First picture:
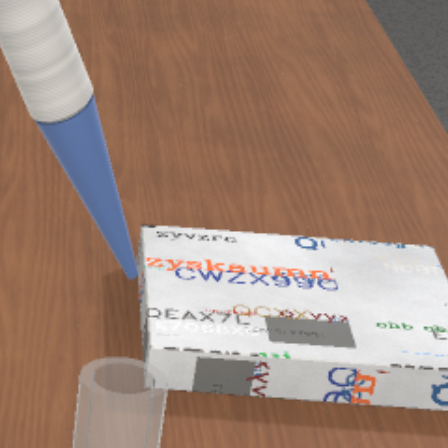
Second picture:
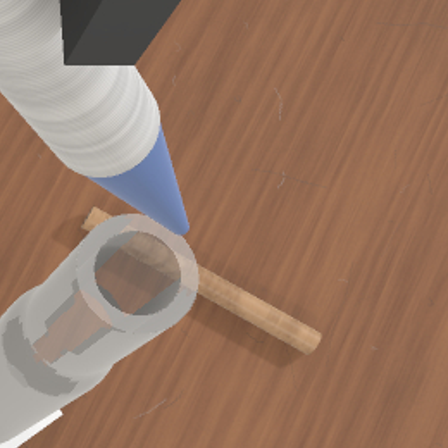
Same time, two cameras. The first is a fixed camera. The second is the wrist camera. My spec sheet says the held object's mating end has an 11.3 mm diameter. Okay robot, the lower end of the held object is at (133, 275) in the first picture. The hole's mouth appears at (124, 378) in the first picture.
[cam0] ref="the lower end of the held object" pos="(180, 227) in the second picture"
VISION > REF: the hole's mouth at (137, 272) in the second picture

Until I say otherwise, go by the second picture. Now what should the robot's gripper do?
Tilt the held object's tail end 27° to the right and 3° toward the bottom of the picture, pivoting on its tip. Shift the held object 1.2 mm toward the bottom of the picture. Then slide it straight in.
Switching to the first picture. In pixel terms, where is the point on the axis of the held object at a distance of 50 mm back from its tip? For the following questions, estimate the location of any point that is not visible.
(41, 53)
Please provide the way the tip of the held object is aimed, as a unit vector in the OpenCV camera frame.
[0.37, 0.66, 0.66]
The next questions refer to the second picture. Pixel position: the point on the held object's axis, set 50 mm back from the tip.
(80, 93)
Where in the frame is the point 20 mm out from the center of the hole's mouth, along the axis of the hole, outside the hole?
(176, 239)
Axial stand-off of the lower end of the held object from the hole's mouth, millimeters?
22.3 mm
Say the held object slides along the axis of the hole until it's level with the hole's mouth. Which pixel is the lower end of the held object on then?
(136, 265)
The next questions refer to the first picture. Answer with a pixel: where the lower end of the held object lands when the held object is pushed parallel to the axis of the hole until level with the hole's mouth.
(120, 375)
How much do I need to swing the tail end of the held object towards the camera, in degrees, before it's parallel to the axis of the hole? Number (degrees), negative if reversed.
-14
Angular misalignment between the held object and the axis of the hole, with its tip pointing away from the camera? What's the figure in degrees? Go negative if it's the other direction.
14
